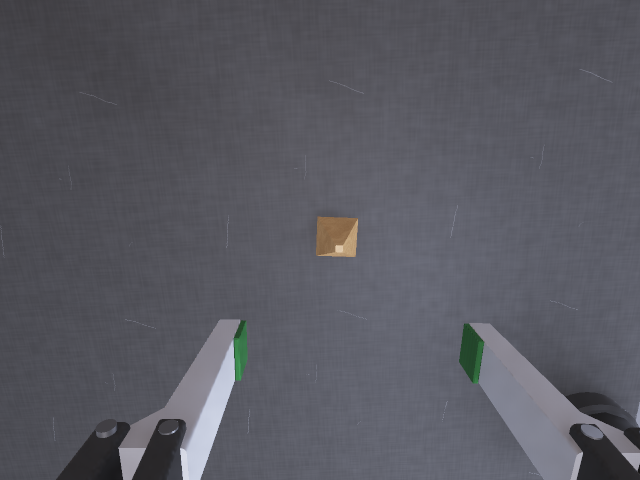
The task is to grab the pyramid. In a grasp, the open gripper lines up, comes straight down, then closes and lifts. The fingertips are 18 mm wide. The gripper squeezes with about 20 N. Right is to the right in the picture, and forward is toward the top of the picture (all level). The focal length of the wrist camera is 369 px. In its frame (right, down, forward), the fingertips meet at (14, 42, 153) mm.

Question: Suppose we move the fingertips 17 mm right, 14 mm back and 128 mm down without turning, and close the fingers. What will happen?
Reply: The fingers miss it, and close on air.

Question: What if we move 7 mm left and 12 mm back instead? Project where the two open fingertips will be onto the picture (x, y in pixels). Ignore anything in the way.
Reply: (232, 364) and (442, 367)

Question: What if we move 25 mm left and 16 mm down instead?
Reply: (199, 321) and (394, 324)

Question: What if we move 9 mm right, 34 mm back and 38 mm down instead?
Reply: (280, 358) and (445, 361)

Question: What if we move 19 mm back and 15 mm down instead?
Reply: (254, 359) and (444, 361)

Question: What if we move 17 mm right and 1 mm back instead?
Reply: (288, 340) and (502, 343)

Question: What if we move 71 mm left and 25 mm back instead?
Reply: (84, 391) and (291, 394)

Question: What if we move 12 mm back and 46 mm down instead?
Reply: (263, 315) and (426, 317)

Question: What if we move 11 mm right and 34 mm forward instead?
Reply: (271, 260) and (498, 264)
